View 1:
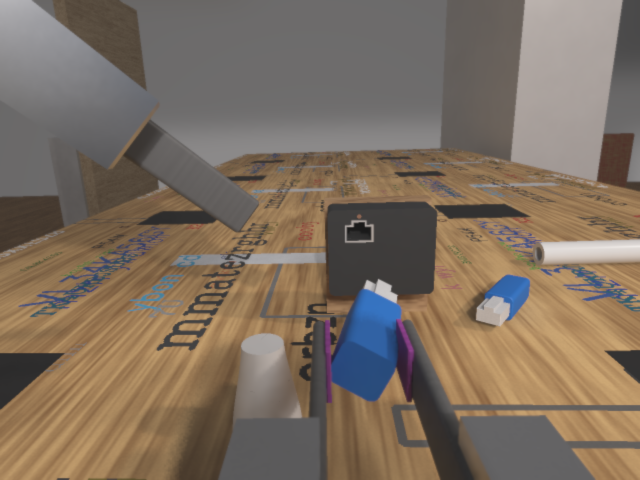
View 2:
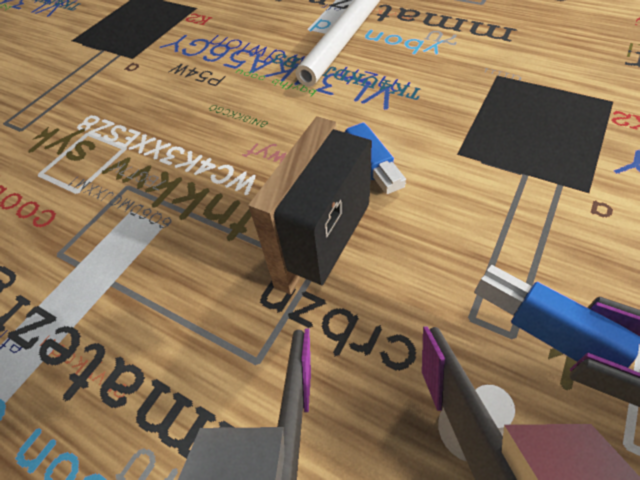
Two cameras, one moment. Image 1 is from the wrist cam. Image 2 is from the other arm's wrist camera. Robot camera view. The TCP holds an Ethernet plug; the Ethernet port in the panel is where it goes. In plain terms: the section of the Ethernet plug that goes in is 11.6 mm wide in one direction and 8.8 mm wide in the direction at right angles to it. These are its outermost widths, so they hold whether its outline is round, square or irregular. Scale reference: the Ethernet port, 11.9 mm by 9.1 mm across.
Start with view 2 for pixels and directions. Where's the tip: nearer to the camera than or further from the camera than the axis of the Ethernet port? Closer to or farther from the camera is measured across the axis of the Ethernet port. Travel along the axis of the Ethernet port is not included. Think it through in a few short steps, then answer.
View 2: tip at (482, 279), Ethernet port at (333, 218)
View 1: tip at (377, 295), Ethernet port at (359, 233)
Let g be the gap along the axis, d the offset away from view 2's camera, and s the offset downward in view 2
s ≈ 2.2 mm
In view 2 it looks 58.0 mm out along the axis: 0.95 g + 0.3 d = 58.0
In view 1 it looks 22.4 mm out along the axis: 0.27 g + 0.92 d + 0.29 s = 22.4
Solving: g = 59.1 mm, d = 6.3 mm
Final answer: further

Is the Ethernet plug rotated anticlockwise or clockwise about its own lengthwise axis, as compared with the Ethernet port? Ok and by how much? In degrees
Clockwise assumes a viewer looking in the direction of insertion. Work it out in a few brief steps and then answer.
Across its tip, its midline runs from (477, 288) to (487, 269)
Matched to the Ethernet port, that would run from (479, 285) to (485, 272)
So it's rolled about 25° clockwise
Final answer: 25° clockwise

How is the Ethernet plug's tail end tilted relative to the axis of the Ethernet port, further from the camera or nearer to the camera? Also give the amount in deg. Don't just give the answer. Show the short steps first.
If it were straight, the Ethernet plug would be seen about 93° from end-on
It's seen about 85° from end-on
Its tail end leans 93 - 85 = 8° nearer to the camera, so its tip points further from the camera
Final answer: 8° nearer
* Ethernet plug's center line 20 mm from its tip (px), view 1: (372, 320)
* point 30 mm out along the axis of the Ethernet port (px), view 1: (365, 252)
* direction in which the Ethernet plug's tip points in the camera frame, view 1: [0.23, -0.25, 0.94]
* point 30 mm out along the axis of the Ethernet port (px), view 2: (406, 244)
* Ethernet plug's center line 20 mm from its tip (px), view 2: (537, 309)
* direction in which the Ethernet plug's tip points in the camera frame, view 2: [-0.77, -0.48, 0.43]
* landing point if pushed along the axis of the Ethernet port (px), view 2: (336, 225)
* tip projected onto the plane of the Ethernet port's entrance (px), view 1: (362, 246)

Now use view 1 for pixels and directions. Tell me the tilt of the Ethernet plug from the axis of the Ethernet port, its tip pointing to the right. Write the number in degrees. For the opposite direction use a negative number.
+11
